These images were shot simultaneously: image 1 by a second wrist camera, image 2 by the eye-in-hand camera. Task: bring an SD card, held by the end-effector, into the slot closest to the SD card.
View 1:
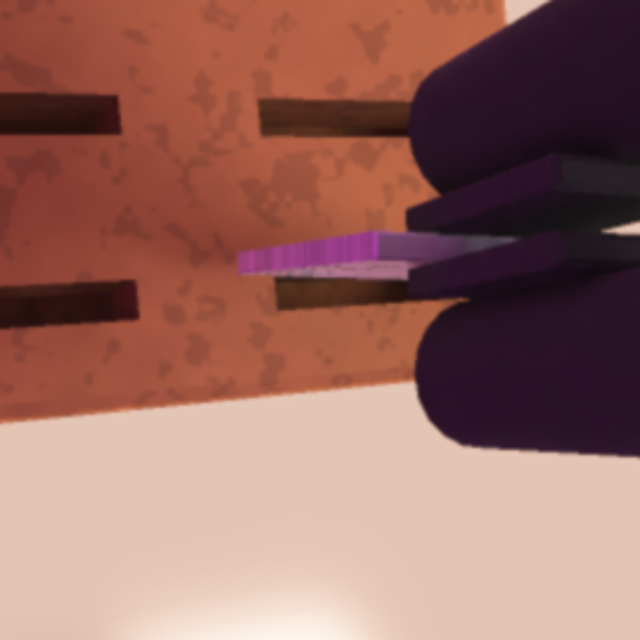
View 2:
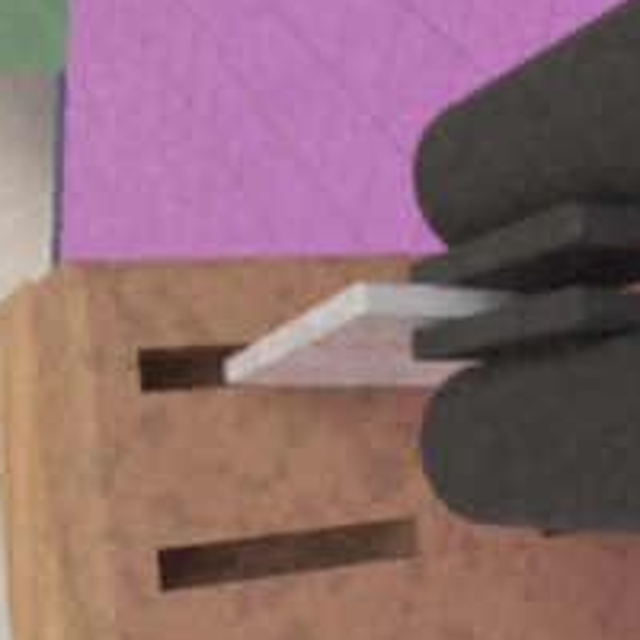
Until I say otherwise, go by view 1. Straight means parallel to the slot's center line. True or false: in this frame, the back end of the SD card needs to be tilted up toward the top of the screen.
True

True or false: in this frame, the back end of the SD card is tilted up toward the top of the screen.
False

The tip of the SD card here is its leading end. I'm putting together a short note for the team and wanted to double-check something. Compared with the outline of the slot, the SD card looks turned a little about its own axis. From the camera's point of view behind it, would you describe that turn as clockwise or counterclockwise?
Clockwise

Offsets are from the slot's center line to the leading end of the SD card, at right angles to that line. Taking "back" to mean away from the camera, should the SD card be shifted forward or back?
back

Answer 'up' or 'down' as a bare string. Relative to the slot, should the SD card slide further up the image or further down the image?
down
